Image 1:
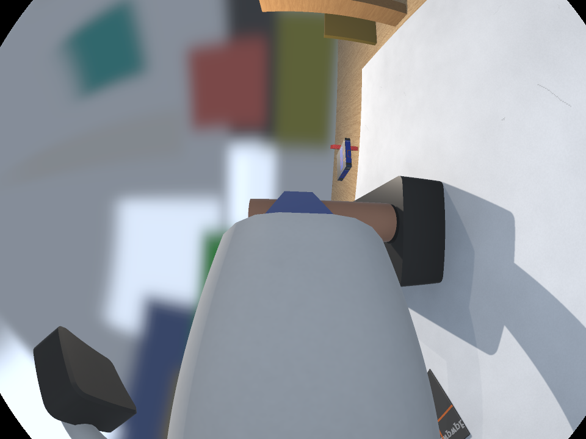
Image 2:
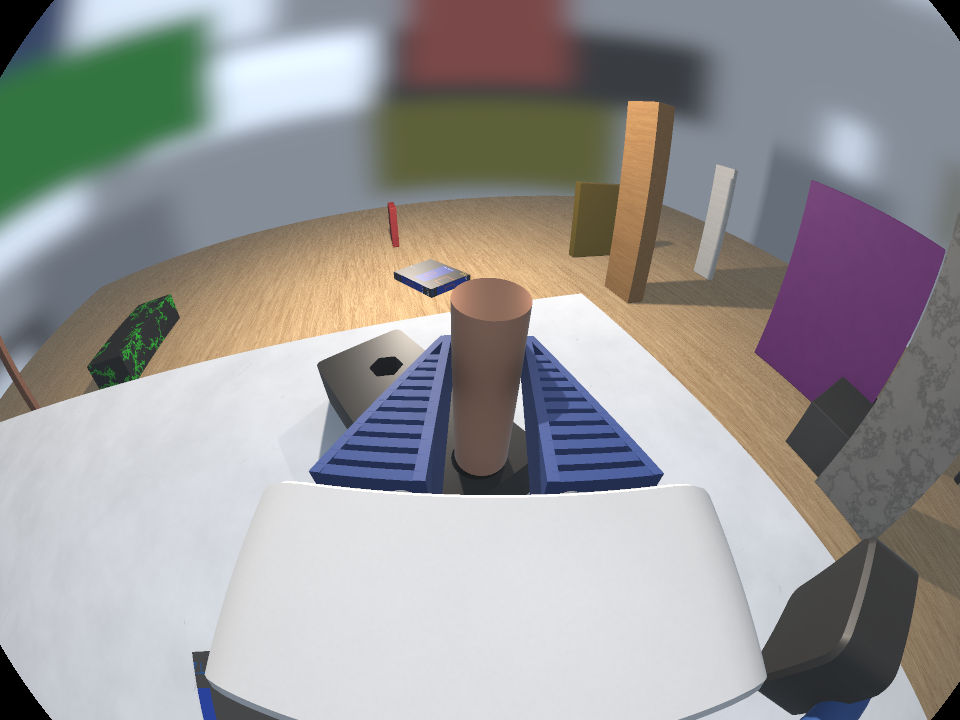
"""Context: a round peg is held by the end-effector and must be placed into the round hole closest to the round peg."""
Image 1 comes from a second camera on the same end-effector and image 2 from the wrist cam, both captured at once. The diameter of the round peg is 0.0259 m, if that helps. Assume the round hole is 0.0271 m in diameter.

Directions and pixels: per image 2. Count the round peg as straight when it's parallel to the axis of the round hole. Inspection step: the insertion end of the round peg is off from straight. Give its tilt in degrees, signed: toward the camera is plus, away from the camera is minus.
-5°

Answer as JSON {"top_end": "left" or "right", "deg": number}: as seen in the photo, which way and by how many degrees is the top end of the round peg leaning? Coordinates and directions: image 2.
{"top_end": "right", "deg": 2}

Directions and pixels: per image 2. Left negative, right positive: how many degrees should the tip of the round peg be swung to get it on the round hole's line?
2°

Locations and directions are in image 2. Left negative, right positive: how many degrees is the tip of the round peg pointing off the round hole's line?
-2°

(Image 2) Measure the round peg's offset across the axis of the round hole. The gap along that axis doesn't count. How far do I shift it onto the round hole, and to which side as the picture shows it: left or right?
1.3 mm to the left
